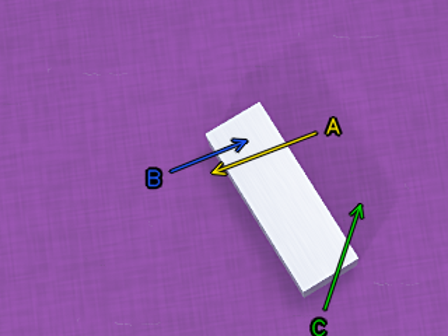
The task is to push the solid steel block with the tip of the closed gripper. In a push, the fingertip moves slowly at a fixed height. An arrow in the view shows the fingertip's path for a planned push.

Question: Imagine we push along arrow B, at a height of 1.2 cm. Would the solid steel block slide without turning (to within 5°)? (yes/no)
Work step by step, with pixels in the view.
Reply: The push goes from (171, 171) to (245, 141).
In the view, it goes mostly right.
The center of mass is at (281, 200).
The push's line passes above the center of mass.
Pushing right, above the center of mass, turns it clockwise.
Answer: no
